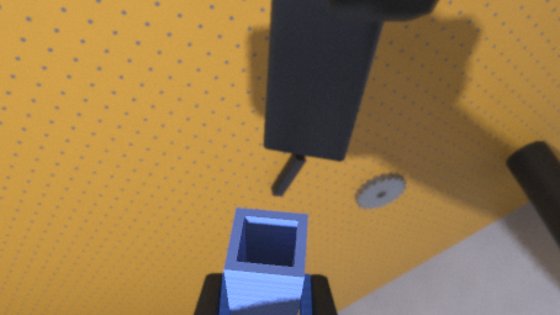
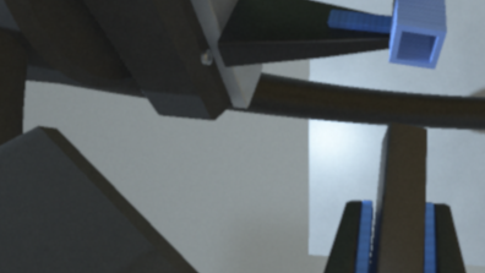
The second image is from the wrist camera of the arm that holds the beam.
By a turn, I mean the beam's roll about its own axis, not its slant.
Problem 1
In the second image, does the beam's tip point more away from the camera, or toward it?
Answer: away

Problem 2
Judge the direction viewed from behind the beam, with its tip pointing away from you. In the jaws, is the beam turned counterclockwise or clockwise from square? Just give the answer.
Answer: clockwise

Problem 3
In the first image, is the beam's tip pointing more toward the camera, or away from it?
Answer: away

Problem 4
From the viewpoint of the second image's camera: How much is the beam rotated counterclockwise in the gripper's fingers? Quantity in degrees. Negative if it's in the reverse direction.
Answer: -12

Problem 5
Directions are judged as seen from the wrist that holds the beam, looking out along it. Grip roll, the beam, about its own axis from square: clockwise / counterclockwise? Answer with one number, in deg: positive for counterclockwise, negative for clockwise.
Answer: -12

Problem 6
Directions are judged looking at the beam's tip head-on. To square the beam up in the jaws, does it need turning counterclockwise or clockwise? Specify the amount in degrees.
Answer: 12 deg clockwise
